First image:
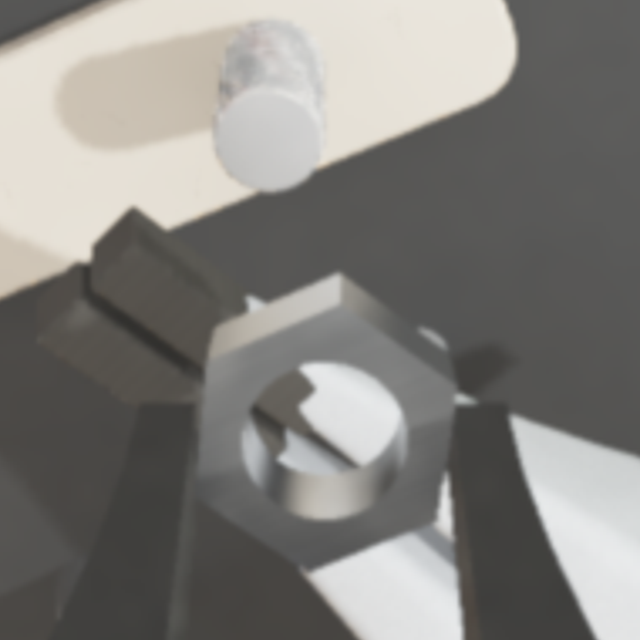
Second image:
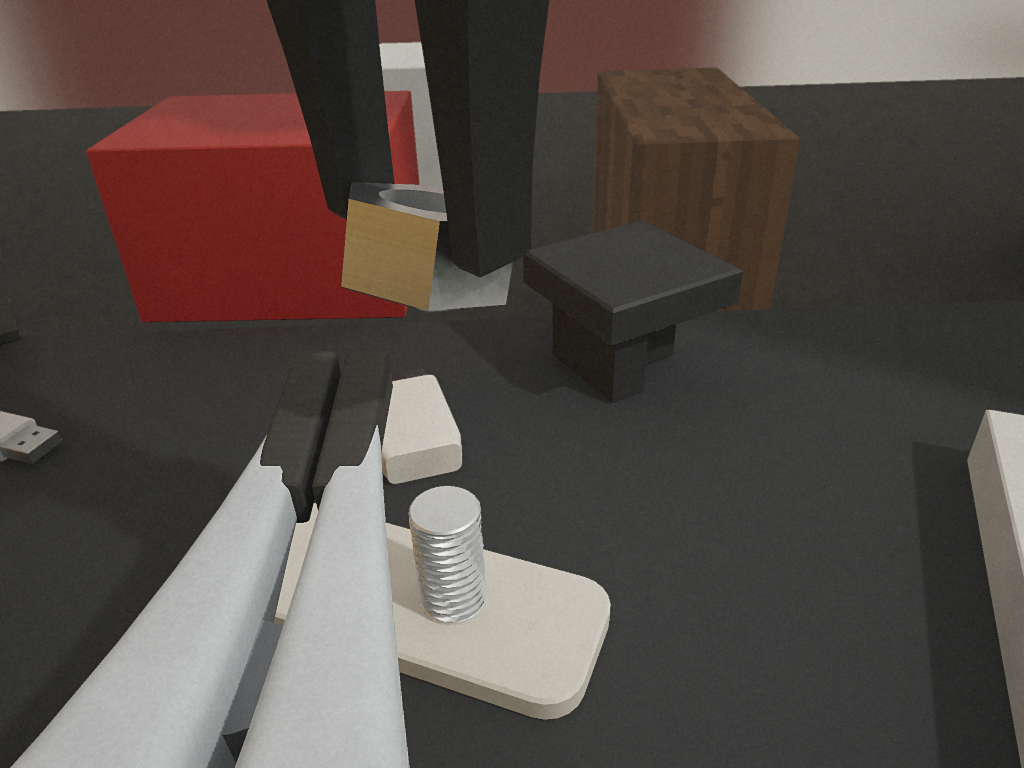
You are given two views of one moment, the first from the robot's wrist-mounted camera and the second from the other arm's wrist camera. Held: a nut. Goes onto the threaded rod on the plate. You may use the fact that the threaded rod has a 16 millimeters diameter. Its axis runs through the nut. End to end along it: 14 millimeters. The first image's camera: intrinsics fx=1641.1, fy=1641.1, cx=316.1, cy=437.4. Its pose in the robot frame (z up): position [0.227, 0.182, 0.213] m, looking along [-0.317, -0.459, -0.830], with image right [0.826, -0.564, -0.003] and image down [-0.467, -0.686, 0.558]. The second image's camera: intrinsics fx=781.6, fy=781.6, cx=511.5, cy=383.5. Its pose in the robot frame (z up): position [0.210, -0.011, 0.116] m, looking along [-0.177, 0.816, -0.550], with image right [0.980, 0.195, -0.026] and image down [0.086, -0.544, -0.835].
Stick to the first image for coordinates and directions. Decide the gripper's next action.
Tilt the nut's tail end 15° further from the camera, pivoting on its leading end. Shift the nut 8.0 mm to the left and 5.4 mm nearer to the camera. Then slide it straight on.

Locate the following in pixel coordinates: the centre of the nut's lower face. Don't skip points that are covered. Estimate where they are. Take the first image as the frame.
[324, 403]

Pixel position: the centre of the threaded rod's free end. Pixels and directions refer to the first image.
[268, 142]

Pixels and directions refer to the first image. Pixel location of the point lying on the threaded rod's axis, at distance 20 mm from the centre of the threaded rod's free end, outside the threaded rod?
[264, 206]

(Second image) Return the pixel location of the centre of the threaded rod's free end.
[444, 508]

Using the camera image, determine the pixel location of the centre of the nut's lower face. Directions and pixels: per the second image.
[422, 284]

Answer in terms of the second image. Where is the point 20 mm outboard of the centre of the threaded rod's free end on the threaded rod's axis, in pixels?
[436, 433]

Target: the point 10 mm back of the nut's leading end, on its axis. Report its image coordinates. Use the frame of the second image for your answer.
[430, 223]

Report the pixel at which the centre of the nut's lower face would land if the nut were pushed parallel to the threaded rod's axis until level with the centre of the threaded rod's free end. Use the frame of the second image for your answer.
[447, 539]

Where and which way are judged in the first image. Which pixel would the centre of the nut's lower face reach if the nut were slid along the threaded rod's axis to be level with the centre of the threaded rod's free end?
[324, 179]
